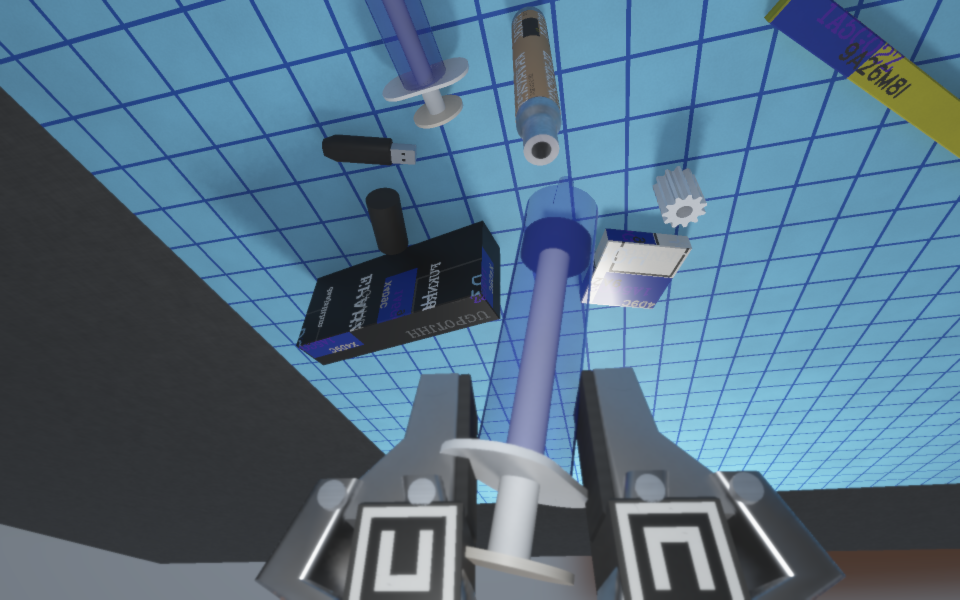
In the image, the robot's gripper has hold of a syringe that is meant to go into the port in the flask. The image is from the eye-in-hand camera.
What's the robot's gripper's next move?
Swing the syringe's rear end 12° right and 4° toward the camera, pivoting on its tip. Move the syringe 5.9 mm left and 5.6 mm toward the camera. Then guide it straight in.
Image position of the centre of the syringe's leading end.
(566, 181)
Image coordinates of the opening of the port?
(541, 150)
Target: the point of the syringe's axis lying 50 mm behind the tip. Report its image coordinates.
(542, 333)
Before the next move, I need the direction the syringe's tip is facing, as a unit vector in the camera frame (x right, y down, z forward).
[0.20, -0.83, 0.52]
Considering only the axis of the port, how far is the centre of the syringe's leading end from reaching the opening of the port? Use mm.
9.0 mm
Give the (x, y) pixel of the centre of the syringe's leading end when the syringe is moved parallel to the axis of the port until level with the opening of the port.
(563, 162)
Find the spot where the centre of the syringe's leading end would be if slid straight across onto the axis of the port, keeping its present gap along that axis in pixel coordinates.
(543, 168)
